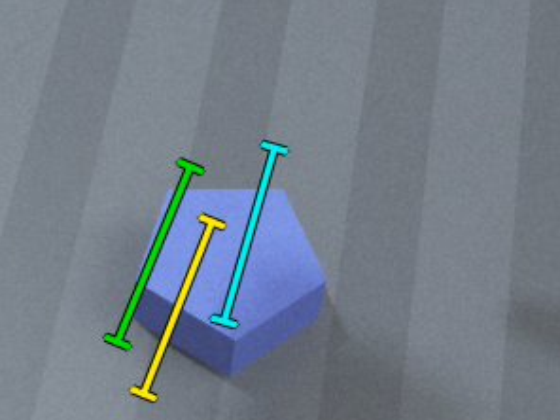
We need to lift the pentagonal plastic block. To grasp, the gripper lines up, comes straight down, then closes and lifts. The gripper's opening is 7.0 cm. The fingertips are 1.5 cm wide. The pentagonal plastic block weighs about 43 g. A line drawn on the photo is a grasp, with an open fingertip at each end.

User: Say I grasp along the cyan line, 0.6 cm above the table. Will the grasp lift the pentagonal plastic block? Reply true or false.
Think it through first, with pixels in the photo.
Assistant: Open fingertips: (224, 321) and (274, 148)
Way in: a finger hits the pentagonal plastic block at (249, 302).
Answer: false
